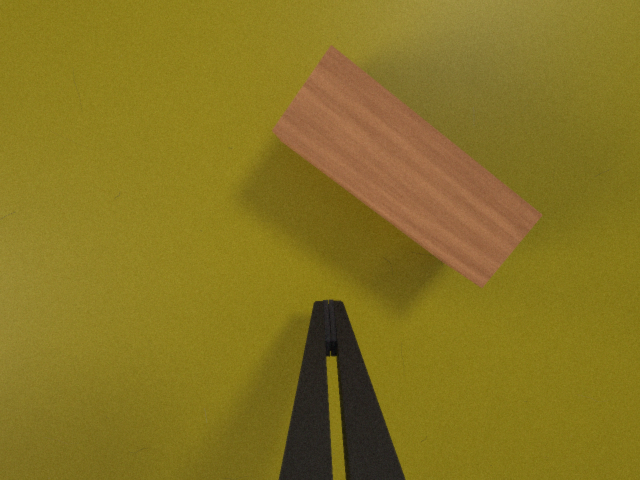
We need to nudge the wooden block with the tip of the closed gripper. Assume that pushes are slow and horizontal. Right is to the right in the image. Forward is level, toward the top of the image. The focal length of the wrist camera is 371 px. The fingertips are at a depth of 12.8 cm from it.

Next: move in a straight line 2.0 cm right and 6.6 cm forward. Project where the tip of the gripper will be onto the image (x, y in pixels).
(390, 108)

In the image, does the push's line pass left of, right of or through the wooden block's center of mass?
Left of it

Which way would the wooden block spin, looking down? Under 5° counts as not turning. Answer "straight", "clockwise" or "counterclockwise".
clockwise
